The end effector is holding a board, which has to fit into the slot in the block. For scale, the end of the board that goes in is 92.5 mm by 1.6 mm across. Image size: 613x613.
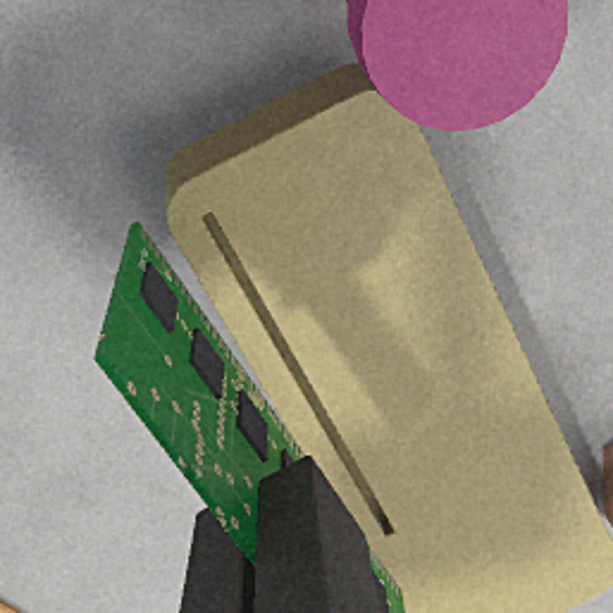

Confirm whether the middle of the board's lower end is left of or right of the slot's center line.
Left

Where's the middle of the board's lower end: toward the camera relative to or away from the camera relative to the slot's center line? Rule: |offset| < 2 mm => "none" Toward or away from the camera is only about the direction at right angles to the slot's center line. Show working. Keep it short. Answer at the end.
Leading end at [276, 421], slot at [305, 386]
Gap along the axis ≈ 35.7 mm
Pushed straight in, it lands at [255, 327]
Its miss has a component of 70.0 px toward the camera
Scale that way ≈ 4.02 px/mm
Offset = 70.0 / 4.02 = 17.4 mm
=> Toward

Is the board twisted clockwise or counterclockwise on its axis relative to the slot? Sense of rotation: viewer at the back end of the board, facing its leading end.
Counterclockwise
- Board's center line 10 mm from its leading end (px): [277, 454]
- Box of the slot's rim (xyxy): [204, 218, 392, 532]
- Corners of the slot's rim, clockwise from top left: [204, 223], [214, 218], [392, 527], [383, 532]
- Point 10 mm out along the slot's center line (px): [312, 411]
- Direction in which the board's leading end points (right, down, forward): [-0.02, -0.38, 0.92]
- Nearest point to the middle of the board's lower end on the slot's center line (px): [334, 486]
